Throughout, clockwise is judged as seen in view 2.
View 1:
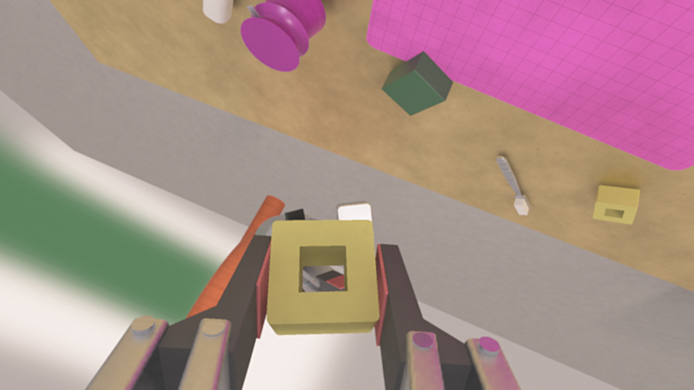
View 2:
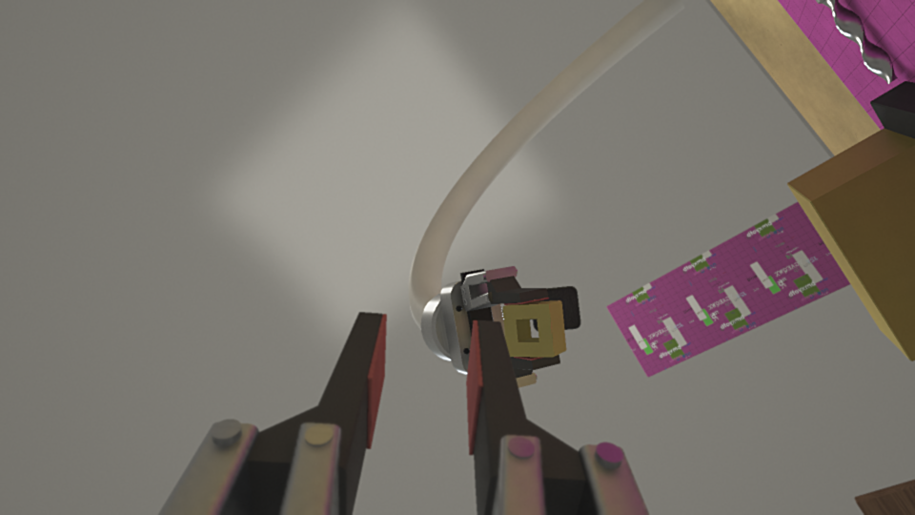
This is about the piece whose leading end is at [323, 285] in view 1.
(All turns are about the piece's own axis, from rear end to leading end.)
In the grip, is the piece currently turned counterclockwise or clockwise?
Clockwise
